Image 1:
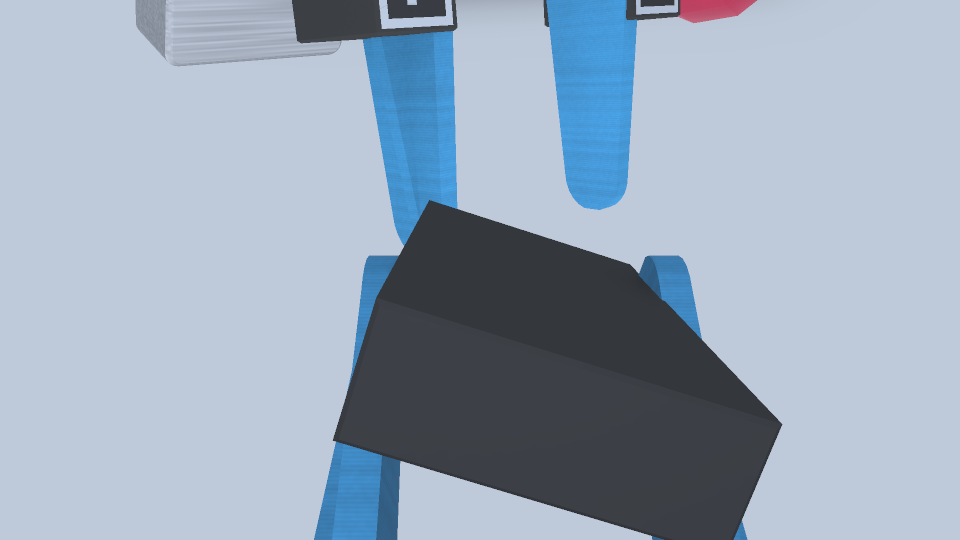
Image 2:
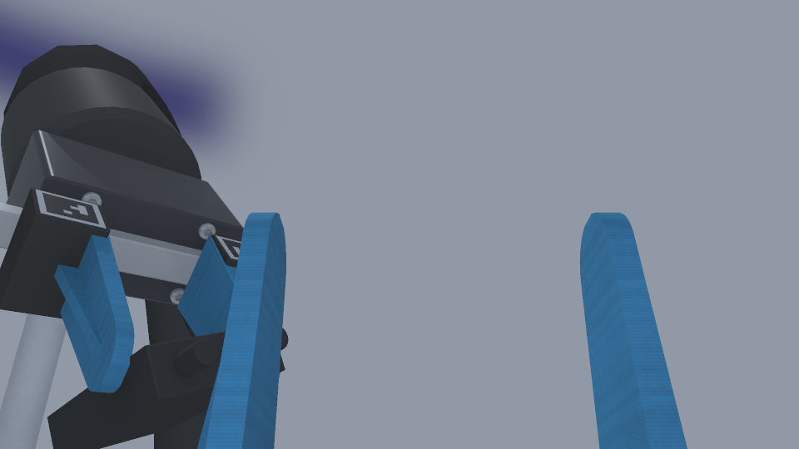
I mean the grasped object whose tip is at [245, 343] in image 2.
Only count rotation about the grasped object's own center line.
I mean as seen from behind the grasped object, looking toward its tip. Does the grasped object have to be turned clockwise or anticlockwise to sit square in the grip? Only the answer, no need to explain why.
Anticlockwise
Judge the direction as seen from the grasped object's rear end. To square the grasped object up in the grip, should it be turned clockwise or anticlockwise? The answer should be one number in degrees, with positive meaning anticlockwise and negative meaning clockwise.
18
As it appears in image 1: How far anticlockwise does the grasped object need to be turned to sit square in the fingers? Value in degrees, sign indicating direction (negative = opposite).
18
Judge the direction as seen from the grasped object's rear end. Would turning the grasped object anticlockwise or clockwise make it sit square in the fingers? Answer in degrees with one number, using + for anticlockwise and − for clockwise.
18
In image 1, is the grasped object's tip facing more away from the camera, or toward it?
Away
